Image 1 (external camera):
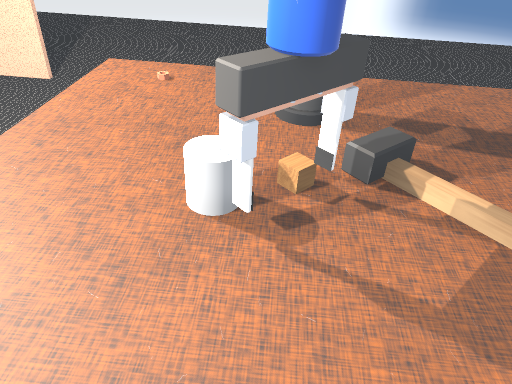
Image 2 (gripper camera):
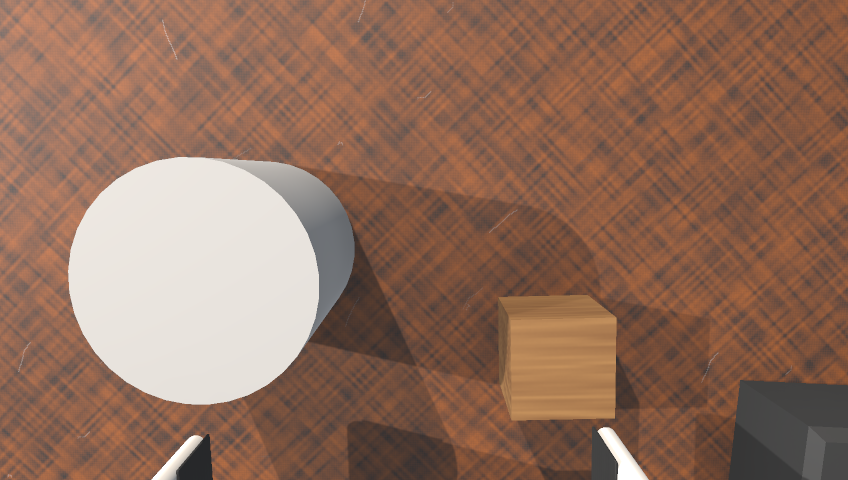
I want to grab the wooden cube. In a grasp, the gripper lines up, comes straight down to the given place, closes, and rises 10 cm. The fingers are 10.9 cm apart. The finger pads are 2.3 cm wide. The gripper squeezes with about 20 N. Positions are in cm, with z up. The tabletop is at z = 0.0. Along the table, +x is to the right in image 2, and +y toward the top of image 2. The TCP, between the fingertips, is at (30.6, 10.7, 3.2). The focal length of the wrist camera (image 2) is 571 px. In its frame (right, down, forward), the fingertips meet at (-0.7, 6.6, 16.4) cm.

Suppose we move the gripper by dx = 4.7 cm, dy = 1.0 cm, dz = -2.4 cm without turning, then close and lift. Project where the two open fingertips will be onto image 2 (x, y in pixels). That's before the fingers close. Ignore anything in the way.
(380, 406) and (715, 399)

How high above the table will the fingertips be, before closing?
0.8 cm

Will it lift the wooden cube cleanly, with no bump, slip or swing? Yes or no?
Yes
